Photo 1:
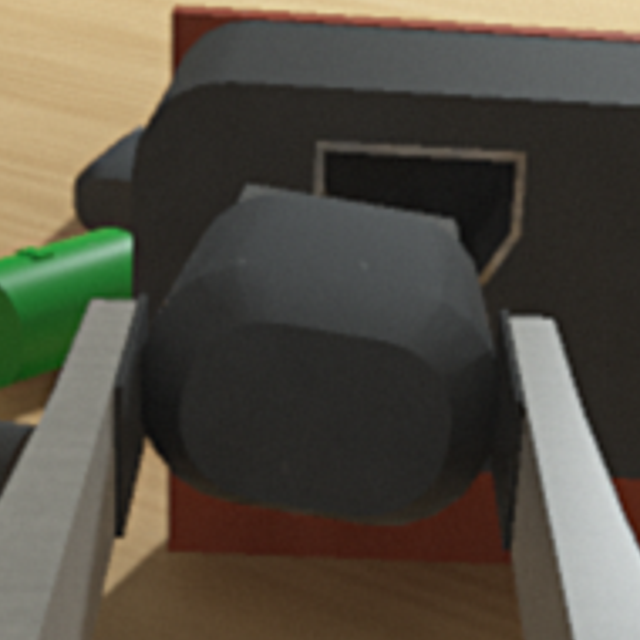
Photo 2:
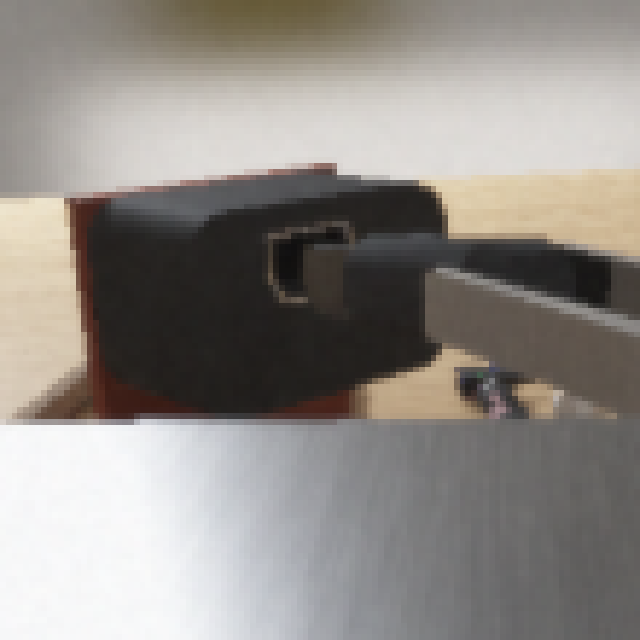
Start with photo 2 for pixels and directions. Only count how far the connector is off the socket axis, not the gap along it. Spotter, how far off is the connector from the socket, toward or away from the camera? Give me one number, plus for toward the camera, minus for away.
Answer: +8.3 mm
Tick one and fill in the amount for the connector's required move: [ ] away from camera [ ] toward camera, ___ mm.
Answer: Away from camera, 8.3 mm
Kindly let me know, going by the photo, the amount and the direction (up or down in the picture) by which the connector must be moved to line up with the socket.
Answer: Up, 2.3 mm
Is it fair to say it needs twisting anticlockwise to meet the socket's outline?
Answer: Yes
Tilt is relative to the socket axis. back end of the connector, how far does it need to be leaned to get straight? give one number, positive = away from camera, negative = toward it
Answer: +2.5°
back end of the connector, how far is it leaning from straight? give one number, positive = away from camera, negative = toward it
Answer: -2.5°
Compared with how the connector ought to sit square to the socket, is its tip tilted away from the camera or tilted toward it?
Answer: Away from the camera
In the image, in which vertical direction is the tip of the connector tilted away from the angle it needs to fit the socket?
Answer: Down
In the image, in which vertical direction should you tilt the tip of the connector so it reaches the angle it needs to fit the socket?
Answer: Up
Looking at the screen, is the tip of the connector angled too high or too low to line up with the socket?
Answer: Too low
